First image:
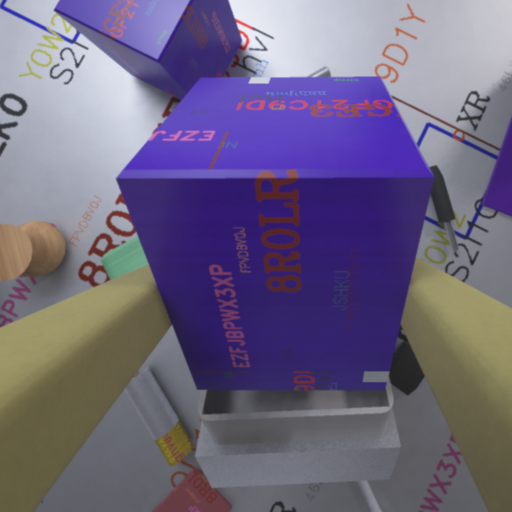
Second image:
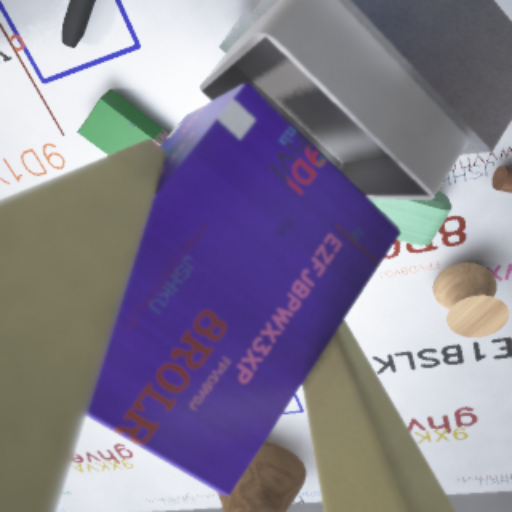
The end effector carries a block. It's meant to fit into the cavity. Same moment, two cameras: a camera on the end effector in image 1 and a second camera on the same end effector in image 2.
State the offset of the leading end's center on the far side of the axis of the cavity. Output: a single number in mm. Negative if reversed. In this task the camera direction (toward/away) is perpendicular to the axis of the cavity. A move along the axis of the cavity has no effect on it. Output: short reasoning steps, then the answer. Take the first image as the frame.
The first image: leading end at [294, 312], cavity at [296, 327]
The second image: leading end at [281, 163], cavity at [299, 135]
Let g be the gap along the axis, d the offset away from the first image's camera, and s the offset to the right in the first image
s ≈ -0.1 mm
In the first image it looks 4.4 mm out along the axis: 0.56 g + 0.83 d = 4.4
In the second image it looks 8.6 mm out along the axis: 0.93 g + 0.36 d - 0.09 s = 8.6
Solving: g = 9.7 mm, d = -1.3 mm
So: -1.3
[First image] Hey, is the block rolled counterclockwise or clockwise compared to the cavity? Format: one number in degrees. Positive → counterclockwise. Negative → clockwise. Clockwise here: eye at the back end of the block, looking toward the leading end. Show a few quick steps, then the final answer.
Across its leading end, its midline runs from [221, 312] to [368, 312]
Matched to the cavity, that would run from [220, 315] to [368, 310]
So it's rolled about 2° clockwise
So: -2
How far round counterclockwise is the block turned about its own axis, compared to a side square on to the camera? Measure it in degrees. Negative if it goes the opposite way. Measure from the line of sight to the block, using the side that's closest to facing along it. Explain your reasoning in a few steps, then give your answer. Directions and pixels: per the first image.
Across its leading end, its midline runs from [221, 312] to [368, 312]
Square to the camera, that would run from [220, 318] to [367, 307]
So it's rolled about 5° clockwise
So: -5
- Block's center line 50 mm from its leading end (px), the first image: [287, 182]
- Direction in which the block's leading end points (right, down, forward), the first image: [0.01, 0.82, 0.58]
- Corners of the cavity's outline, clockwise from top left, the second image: [201, 90], [265, 35], [431, 196], [319, 194]
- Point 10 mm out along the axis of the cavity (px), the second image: [278, 164]
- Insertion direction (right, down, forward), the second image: [0.58, -0.79, 0.20]
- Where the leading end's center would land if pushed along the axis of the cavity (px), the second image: [301, 135]
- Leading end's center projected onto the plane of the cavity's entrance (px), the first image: [295, 330]
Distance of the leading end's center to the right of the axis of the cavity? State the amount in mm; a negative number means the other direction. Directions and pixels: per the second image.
0.4
